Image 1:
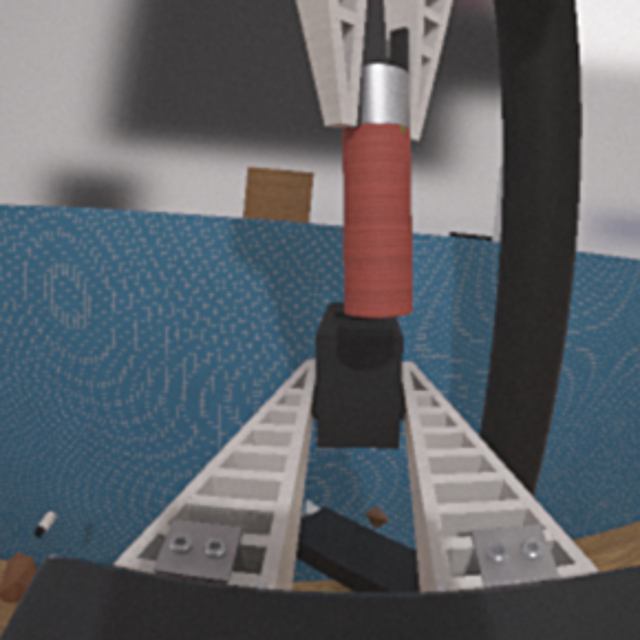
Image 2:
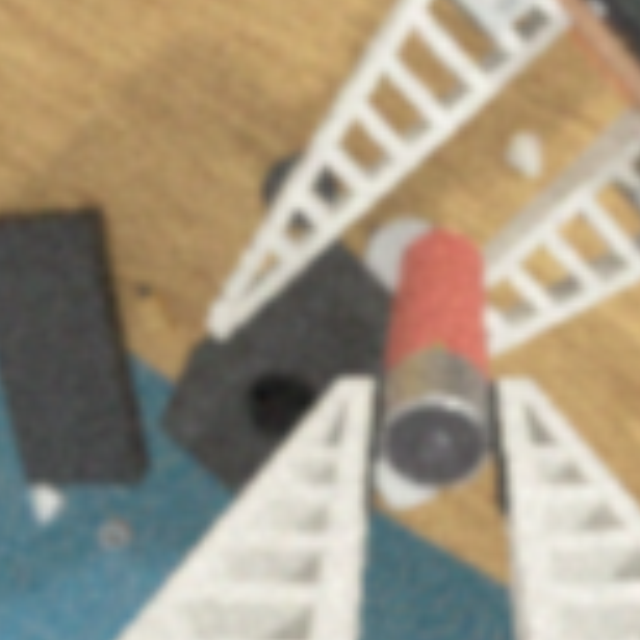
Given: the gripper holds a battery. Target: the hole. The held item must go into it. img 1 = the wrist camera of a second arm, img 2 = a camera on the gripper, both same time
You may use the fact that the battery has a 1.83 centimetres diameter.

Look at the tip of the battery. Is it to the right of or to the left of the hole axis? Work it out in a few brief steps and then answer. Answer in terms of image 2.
Tip at (441, 268), hole at (281, 406)
Gap along the axis ≈ 11.5 mm
Pushed straight in, it lands at (441, 247)
Its miss has a component of 137.0 px to the right
Scale that way ≈ 4.41 px/mm
Offset = 137.0 / 4.41 = 31.1 mm
=> Right
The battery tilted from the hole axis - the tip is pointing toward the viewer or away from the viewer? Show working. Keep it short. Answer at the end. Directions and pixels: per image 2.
If it were straight, the battery would be seen about 23° from end-on
It's seen about 27° from end-on
Its tail end leans 27 - 23 = 4° away from the viewer, so its tip points toward the viewer
=> Toward
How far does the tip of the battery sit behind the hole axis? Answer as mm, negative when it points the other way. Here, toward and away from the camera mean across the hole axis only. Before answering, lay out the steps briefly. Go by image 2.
Image 2: tip at (441, 268), hole at (281, 406)
Image 1: tip at (378, 313), hole at (359, 314)
Let g be the gap along the axis, d the offset away from image 2's camera, and s the offset to the right in image 2
s ≈ 31.1 mm
In image 2 it looks -36.0 mm out along the axis: 0.51 g + 0.85 d - 0.09 s = -36.0
In image 1 it looks 0.5 mm out along the axis: 0.98 g + 0.15 d - 0.13 s = 0.5
Solving: g = 11.7 mm, d = -46.1 mm
=> -46.1
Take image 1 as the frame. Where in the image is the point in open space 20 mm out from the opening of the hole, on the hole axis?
(359, 262)
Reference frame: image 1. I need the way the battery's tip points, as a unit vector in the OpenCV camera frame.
[0.01, 1.00, 0.07]
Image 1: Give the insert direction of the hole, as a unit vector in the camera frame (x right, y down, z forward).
[-0.02, 0.99, 0.13]
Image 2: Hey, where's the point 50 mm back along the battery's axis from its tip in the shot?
(436, 397)
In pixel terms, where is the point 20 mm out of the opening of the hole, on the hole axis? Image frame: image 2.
(270, 451)
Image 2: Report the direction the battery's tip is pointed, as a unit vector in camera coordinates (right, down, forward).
[0.01, -0.39, 0.92]
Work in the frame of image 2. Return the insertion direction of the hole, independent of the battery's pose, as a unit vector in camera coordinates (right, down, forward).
[-0.01, -0.34, 0.94]
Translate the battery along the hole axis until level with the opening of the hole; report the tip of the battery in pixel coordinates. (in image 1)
(377, 354)
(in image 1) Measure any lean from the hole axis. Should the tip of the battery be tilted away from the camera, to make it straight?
Yes
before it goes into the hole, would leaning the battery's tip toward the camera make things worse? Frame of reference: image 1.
yes
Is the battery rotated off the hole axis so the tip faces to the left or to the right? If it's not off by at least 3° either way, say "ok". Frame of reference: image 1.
ok
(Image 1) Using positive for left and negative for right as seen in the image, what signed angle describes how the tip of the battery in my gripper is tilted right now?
-2°
